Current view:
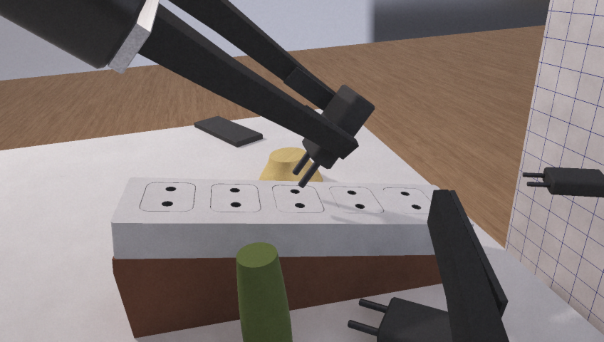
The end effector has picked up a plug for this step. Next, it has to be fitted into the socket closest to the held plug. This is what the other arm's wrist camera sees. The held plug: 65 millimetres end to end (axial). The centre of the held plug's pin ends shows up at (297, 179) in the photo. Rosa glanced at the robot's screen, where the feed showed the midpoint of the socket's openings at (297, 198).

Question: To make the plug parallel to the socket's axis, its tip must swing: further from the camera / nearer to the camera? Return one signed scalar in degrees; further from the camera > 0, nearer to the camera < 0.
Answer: 9
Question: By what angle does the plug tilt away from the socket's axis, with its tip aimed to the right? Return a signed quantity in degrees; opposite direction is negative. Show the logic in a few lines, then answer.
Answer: Tip at (297, 179)
50 mm back along its center line: (344, 114)
If it were straight, that would be at (306, 102)
The difference has a component of 39.7 px to the right
At about 1.68 px/mm, that's 39.7 / 1.68 = 23.6 mm
Its tail end leans asin(23.6 / 50) = 28° that way, so its tip points to the left
Answer: -28
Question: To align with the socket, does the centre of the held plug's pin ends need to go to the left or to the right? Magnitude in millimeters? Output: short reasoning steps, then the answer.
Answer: Tip at (297, 179), socket at (297, 198)
Gap along the axis ≈ 12.8 mm
Pushed straight in, it lands at (295, 197)
Its miss has a component of 2.2 px to the left
Scale that way ≈ 1.55 px/mm
Offset = 2.2 / 1.55 = 1.4 mm
Answer: right, 1.4 mm
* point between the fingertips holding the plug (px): (342, 126)
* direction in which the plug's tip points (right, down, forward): [-0.57, 0.79, 0.22]
